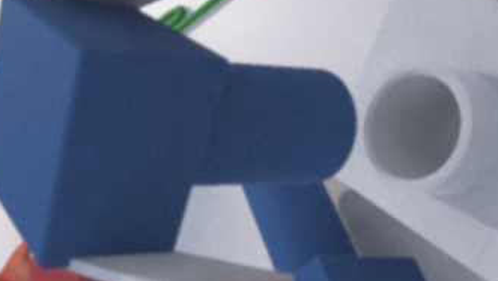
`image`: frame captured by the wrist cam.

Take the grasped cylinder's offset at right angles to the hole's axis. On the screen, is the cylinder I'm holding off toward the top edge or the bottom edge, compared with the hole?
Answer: bottom
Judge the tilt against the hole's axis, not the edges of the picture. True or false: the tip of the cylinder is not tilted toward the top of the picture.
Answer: False
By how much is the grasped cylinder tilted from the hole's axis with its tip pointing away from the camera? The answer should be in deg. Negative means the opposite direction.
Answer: 1
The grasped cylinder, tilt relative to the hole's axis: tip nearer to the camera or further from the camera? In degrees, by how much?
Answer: further, 1 degree
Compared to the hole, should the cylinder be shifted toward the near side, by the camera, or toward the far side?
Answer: Toward the far side, 1.4 mm.
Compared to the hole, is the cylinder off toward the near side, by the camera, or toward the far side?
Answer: Toward the near side, 1.4 mm.
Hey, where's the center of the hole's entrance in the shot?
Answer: [409, 127]
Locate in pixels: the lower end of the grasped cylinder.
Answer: [311, 126]
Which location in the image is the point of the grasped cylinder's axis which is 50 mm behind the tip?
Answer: [41, 119]
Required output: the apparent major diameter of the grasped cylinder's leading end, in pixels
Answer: 115 px
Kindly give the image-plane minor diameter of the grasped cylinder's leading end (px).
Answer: 85 px
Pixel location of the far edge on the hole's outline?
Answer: [367, 122]
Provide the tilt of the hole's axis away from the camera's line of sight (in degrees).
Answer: 40 degrees
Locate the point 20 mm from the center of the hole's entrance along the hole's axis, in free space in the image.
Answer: [329, 116]
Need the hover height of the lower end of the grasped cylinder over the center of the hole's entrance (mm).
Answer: 25.1 mm
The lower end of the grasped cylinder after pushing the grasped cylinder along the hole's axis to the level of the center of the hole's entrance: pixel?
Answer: [414, 138]
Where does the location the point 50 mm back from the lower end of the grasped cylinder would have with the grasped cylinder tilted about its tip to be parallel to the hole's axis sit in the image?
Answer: [40, 94]
